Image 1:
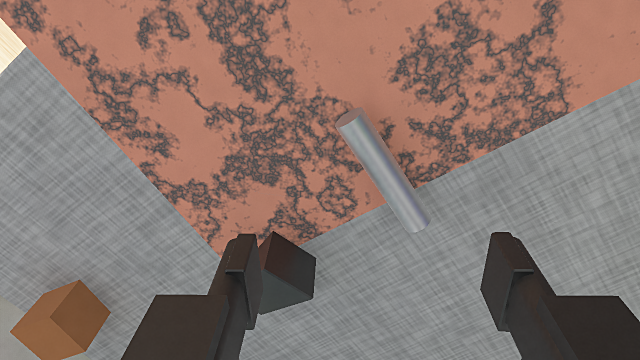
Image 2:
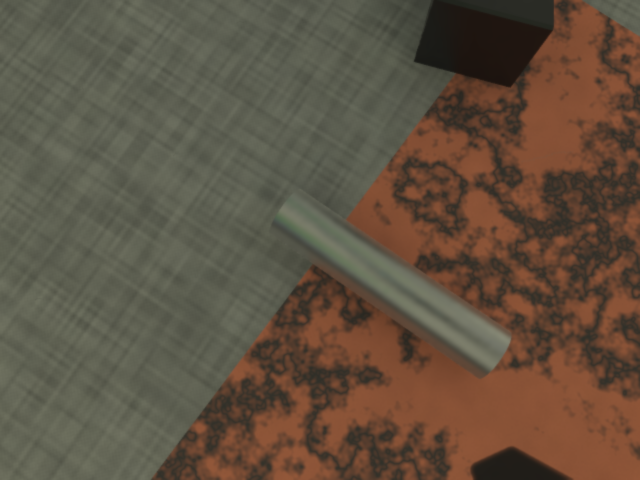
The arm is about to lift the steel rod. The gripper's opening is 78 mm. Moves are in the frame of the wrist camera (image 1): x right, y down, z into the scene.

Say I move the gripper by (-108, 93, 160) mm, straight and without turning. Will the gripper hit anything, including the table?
No.

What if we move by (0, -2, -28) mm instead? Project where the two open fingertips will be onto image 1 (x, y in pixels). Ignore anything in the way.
(246, 273) and (525, 273)

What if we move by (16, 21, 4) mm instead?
(305, 318) and (525, 320)

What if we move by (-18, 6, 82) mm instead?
(250, 243) and (391, 242)

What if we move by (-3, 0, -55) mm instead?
(210, 313) and (578, 315)

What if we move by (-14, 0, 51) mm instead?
(247, 240) and (412, 240)

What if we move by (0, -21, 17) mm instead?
(266, 200) and (466, 198)

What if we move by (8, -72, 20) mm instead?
(287, 73) and (485, 68)
